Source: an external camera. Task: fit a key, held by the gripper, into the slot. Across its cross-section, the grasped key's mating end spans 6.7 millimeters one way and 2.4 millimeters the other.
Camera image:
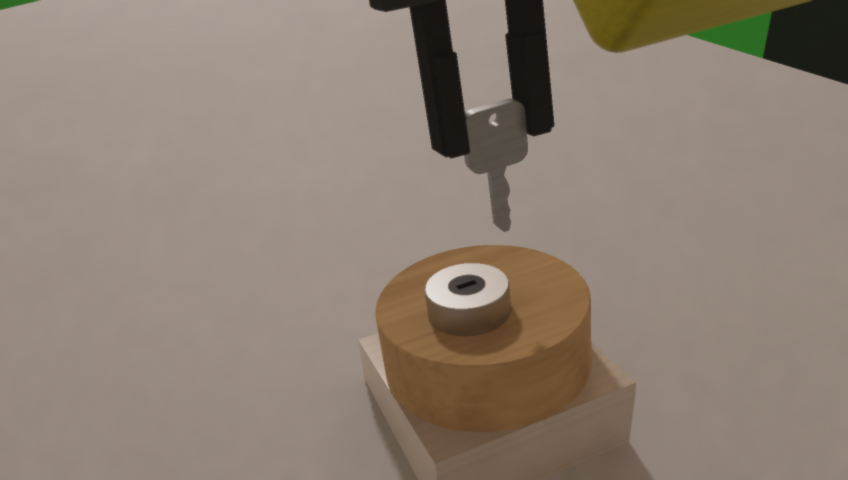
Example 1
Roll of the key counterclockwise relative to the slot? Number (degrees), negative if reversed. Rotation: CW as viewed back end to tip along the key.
-2
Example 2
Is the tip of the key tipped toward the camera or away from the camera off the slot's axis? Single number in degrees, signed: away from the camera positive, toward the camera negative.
1
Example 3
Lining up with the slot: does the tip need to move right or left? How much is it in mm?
14.2 mm left
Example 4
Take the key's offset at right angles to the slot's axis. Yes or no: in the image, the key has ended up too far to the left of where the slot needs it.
No
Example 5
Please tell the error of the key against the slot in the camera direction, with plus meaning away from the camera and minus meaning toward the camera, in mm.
+5.2 mm
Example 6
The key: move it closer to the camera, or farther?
Closer
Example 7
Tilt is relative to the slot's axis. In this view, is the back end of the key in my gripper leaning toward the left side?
Yes
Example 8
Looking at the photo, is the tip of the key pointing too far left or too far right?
It's pointing too far right.
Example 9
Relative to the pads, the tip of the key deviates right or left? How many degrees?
2° right
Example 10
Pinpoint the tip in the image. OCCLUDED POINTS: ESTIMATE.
(505, 229)
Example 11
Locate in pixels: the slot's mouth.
(466, 284)
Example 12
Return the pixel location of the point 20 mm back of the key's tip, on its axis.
(498, 174)
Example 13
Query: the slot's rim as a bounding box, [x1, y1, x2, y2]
[455, 279, 477, 289]
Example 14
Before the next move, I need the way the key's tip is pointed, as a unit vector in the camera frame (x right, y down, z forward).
[0.15, 0.86, 0.50]
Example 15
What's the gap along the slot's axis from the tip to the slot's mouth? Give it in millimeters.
16.7 mm
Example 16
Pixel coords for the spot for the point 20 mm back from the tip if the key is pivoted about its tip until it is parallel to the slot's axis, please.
(501, 174)
